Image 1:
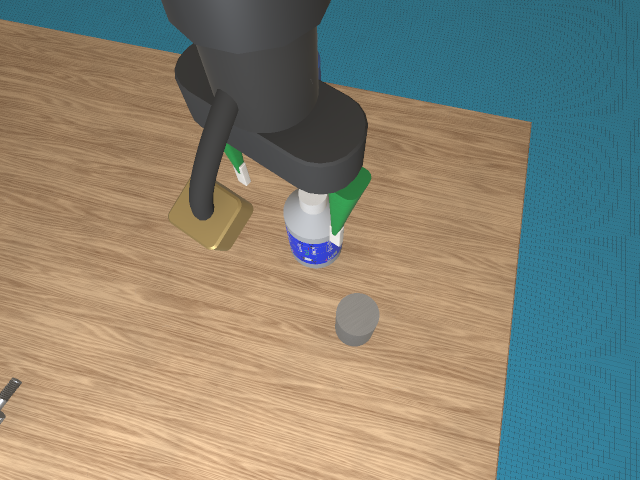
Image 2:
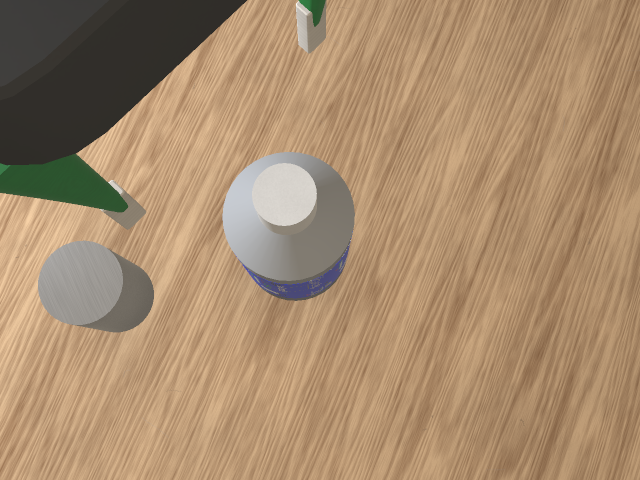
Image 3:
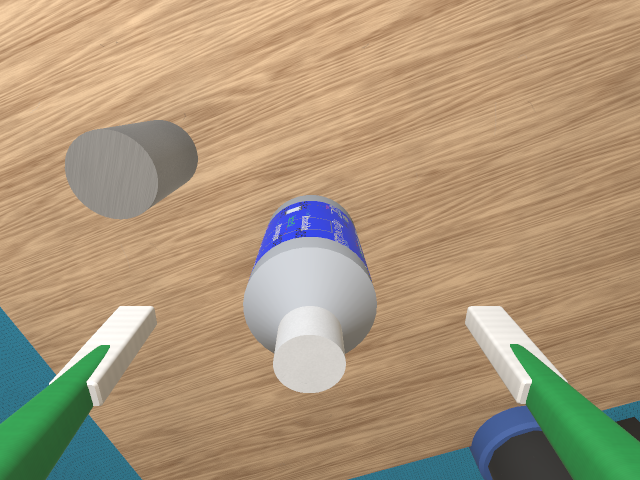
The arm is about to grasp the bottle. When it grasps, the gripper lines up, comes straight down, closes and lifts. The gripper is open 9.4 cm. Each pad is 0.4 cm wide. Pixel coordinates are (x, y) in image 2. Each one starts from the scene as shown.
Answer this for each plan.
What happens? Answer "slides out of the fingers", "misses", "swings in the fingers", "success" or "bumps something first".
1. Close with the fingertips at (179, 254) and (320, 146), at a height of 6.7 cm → slides out of the fingers
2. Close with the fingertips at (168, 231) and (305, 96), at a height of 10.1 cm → misses
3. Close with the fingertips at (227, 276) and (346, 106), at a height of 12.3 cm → success
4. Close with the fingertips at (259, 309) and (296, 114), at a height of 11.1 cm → success
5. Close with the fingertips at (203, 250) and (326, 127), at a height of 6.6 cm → slides out of the fingers
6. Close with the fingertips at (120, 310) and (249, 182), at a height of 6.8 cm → bumps something first
